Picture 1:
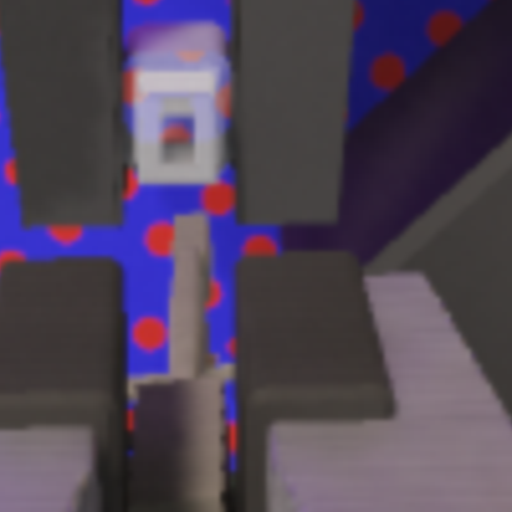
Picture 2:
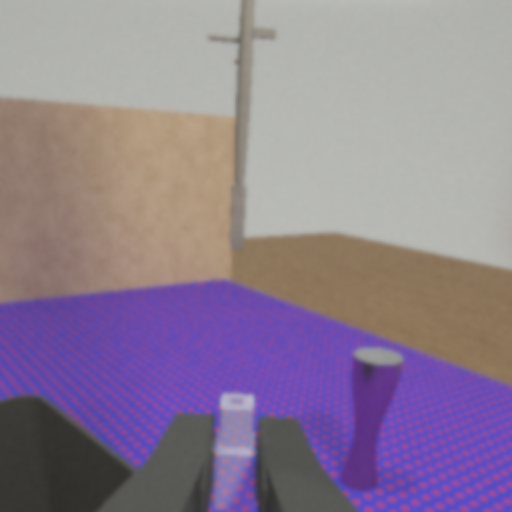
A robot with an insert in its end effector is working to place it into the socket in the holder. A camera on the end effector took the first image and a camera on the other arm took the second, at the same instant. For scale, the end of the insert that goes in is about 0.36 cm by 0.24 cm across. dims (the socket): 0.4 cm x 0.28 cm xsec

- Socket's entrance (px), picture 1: [177, 140]
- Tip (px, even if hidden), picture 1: [193, 235]
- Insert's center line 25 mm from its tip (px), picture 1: [190, 339]
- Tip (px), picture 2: [236, 249]
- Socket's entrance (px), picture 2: [237, 400]
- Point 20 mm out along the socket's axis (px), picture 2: [241, 303]
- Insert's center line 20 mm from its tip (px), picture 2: [241, 127]
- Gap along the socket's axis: 29.9 mm
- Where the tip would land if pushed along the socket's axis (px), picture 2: [231, 400]
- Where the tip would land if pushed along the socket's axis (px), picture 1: [192, 139]
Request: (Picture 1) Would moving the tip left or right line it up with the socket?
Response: Left
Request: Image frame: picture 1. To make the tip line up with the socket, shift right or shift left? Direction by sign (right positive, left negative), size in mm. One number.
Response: -1.3
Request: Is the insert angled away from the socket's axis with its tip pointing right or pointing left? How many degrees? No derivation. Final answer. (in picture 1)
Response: 1 degree right
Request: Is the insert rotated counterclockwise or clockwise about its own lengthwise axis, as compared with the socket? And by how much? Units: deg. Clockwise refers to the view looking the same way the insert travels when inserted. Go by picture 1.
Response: Hard to tell from this view: probably between 6 degrees clockwise and 22 degrees counterclockwise. A closer look or another angle would help.
